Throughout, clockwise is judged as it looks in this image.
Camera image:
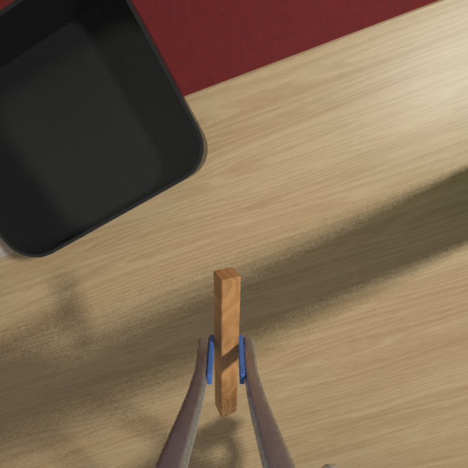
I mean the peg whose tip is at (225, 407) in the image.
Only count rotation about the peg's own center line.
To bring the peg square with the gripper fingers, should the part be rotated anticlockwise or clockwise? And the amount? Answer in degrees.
clockwise, 25 degrees

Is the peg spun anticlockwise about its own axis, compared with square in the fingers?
yes
